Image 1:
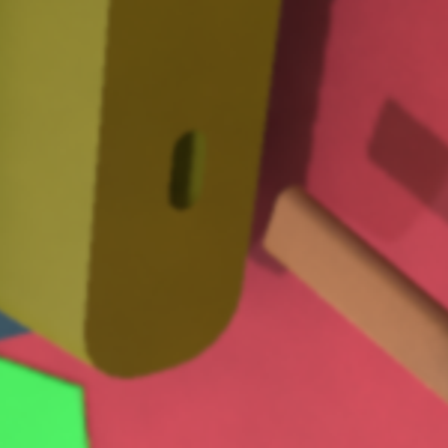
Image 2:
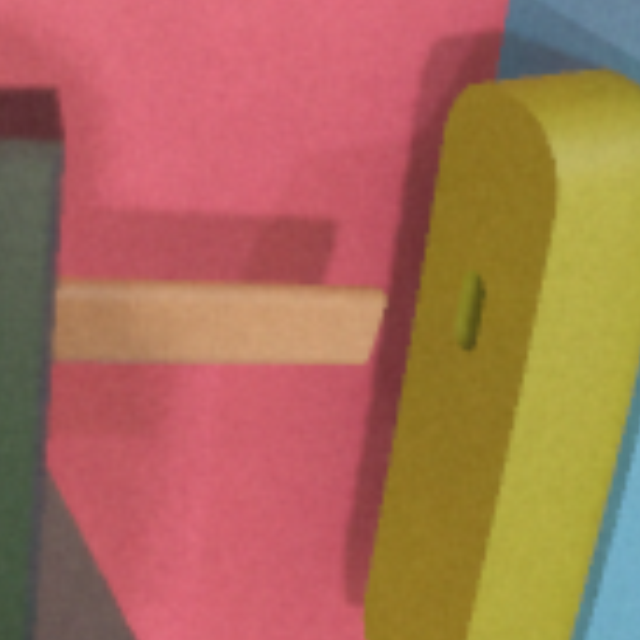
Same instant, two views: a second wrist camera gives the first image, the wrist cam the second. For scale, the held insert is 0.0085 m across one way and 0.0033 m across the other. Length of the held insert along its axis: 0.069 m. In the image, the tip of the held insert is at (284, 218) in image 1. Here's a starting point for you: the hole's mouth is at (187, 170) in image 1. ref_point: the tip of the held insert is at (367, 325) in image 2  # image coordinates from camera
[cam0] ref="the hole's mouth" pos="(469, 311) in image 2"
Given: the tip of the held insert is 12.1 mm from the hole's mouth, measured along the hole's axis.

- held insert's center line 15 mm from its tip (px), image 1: (389, 307)
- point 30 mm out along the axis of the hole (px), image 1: (412, 297)
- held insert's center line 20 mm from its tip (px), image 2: (202, 322)
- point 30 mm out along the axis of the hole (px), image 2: (217, 359)
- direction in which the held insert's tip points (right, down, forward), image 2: [0.89, 0.02, 0.46]
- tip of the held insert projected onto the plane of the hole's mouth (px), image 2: (464, 307)
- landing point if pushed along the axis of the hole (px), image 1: (196, 168)
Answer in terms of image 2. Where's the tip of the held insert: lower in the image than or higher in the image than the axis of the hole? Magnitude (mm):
0.5 mm higher
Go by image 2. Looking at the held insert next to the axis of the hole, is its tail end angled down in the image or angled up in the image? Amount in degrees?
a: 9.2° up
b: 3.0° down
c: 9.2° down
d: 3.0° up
a
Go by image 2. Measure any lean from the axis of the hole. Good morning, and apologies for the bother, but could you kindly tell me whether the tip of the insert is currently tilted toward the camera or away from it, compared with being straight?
Away
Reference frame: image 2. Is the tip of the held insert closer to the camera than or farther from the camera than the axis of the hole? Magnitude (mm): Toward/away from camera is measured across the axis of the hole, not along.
0.9 mm farther
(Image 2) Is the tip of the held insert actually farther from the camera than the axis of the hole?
yes
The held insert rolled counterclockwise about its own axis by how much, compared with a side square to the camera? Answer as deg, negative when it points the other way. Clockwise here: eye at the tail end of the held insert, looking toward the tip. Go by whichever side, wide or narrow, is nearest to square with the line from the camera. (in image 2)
-26.2
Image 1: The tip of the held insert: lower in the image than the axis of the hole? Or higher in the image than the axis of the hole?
higher
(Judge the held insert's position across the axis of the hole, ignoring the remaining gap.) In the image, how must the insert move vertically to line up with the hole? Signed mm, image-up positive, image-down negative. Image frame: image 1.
-0.6 mm
